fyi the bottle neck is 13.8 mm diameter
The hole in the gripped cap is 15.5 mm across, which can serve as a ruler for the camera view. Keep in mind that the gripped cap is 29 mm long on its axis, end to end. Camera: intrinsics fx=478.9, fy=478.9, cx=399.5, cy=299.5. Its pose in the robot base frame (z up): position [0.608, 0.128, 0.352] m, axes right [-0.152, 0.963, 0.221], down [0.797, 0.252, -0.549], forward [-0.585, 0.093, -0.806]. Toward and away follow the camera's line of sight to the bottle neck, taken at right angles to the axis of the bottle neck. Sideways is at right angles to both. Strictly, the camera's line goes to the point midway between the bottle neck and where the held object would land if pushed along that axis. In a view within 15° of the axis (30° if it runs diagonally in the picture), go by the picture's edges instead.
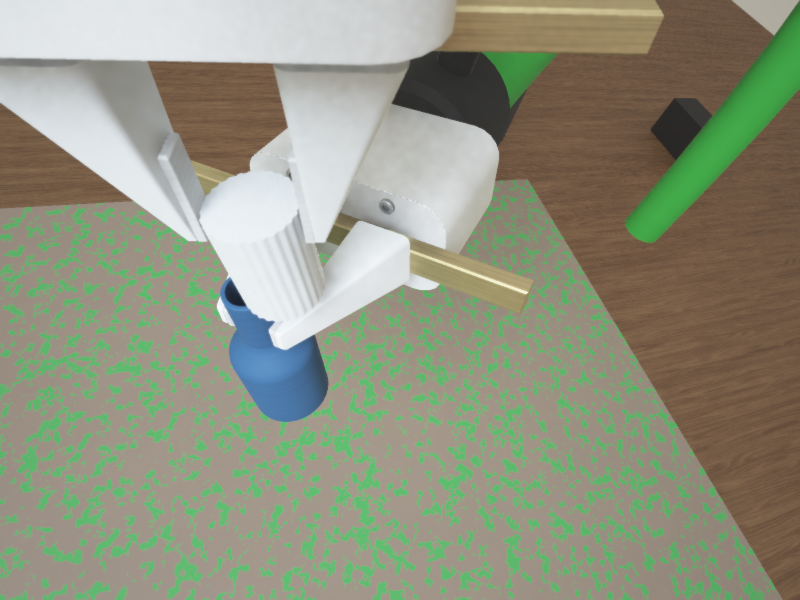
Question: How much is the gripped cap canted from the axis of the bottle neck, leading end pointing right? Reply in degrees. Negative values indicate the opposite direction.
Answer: 2
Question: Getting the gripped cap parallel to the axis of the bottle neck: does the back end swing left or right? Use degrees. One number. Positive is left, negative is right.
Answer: -2
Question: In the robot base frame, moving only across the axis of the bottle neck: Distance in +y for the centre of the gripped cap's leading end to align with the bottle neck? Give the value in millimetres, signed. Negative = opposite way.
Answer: -9.6
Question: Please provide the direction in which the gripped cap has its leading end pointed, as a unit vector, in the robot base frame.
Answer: [-0.05, 0.26, -0.96]
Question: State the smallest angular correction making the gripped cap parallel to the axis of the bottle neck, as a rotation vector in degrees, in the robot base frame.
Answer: [-1, -2, -1]
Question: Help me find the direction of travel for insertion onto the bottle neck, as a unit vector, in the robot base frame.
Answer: [-0.01, 0.24, -0.97]
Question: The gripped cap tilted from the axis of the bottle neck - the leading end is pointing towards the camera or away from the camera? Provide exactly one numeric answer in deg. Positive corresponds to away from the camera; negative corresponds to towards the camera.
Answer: 1
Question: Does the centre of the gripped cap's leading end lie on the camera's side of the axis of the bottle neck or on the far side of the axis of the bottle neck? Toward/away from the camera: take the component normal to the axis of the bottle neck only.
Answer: Camera's side
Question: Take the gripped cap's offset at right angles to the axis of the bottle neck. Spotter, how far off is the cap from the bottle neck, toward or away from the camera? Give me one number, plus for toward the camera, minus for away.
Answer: +4.4 mm
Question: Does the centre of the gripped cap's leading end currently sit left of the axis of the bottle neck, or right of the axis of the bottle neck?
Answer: Right
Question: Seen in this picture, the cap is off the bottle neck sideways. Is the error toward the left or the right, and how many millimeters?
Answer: Toward the right, 9.0 mm
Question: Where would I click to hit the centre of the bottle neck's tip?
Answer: (246, 288)
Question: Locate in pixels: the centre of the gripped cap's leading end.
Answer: (284, 286)
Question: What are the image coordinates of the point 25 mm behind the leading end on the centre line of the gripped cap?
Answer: (256, 219)
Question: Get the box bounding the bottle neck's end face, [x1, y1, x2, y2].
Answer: [219, 268, 273, 310]
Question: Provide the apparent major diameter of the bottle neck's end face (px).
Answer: 55 px
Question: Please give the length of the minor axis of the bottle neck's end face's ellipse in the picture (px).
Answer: 40 px
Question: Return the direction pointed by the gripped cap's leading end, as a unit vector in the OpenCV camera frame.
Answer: [0.04, 0.55, 0.83]
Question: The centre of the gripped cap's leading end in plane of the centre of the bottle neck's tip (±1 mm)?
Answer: Yes
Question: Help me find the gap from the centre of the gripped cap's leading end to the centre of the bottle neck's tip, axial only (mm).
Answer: 0.6 mm
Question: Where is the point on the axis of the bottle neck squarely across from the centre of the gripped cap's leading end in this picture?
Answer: (246, 287)
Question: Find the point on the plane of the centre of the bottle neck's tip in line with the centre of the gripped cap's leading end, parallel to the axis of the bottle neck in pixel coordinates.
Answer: (285, 288)
